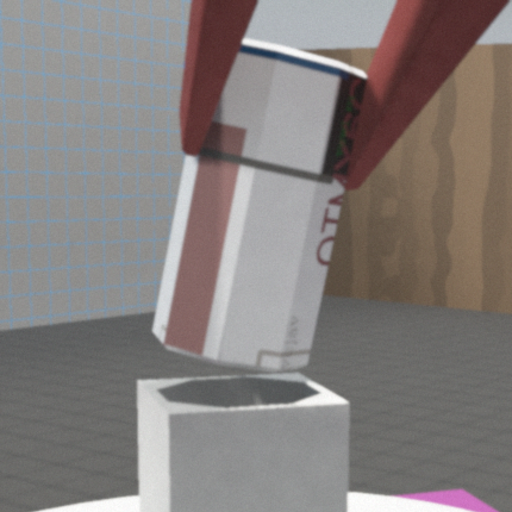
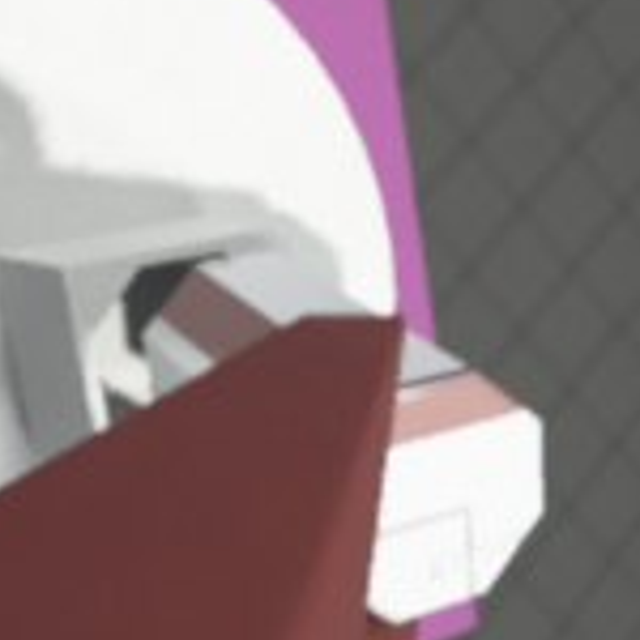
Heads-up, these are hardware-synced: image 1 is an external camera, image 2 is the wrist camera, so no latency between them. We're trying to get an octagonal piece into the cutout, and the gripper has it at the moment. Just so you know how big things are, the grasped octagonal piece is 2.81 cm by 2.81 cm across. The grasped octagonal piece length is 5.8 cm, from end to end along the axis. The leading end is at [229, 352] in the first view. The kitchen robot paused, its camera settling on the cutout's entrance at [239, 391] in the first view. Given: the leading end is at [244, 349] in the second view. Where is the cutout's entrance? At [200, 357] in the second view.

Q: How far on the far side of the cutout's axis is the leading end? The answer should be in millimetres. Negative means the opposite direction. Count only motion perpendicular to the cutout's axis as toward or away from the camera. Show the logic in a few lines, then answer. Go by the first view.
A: The first view: leading end at [229, 352], cutout at [239, 391]
The second view: leading end at [244, 349], cutout at [200, 357]
Let g be the gap along the axis, d the offset away from the first view's camera, and s the offset to the right in the first view
s ≈ -1.9 mm
In the first view it looks 7.5 mm out along the axis: 0.98 g + 0.19 d = 7.5
In the second view it looks 5.5 mm out along the axis: 0.39 g + 0.89 d + 0.24 s = 5.5
Solving: g = 6.9 mm, d = 3.6 mm
=> 3.6
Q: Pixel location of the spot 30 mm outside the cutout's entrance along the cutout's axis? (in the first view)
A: [239, 235]
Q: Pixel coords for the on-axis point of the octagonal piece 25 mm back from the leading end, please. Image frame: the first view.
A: [254, 226]
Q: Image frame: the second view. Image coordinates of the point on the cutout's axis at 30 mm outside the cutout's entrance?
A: [290, 383]
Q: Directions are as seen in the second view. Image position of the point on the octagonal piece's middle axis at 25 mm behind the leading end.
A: [316, 406]
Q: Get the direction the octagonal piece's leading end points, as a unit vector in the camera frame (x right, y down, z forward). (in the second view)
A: [-0.59, -0.29, 0.76]
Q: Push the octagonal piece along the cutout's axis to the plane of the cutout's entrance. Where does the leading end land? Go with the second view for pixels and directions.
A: [224, 344]
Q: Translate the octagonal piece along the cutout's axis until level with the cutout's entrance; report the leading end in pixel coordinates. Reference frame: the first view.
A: [229, 387]
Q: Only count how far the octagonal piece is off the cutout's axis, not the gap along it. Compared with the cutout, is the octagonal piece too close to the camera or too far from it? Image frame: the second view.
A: Too far
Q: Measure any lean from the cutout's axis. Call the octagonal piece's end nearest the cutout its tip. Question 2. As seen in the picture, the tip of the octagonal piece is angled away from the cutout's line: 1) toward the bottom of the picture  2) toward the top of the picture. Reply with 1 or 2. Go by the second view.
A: 2
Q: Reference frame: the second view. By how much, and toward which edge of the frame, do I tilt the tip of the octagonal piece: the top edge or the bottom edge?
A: 11° toward the bottom edge
